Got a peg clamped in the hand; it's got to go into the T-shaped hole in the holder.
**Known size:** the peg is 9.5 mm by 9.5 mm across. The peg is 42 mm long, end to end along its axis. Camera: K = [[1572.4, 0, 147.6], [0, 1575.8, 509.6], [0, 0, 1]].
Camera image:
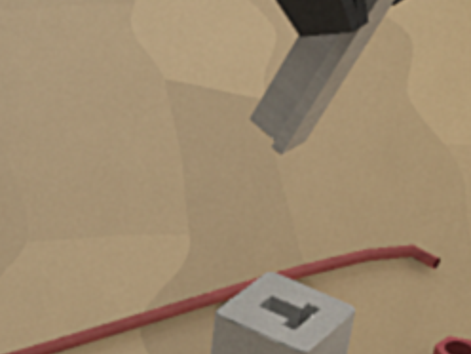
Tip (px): (273, 133)
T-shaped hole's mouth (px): (286, 309)
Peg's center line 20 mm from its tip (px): (327, 45)
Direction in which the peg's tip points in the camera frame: [-0.42, 0.61, 0.67]
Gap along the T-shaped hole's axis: 35.2 mm
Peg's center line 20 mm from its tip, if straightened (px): (287, 29)
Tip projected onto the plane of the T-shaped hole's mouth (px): (251, 295)

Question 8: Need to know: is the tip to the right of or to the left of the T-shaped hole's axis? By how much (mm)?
Left, 7.2 mm

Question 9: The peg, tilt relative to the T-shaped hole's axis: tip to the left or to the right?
Left

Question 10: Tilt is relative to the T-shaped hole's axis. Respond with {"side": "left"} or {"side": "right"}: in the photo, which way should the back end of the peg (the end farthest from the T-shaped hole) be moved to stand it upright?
{"side": "left"}

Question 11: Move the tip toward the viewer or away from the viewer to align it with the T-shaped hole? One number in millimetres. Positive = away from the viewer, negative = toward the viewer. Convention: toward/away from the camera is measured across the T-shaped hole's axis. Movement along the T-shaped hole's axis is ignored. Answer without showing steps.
-3.3

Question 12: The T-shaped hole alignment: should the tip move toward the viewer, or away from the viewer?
Toward

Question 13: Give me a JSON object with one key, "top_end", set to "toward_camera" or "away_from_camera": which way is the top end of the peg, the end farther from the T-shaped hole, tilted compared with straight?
{"top_end": "toward_camera"}
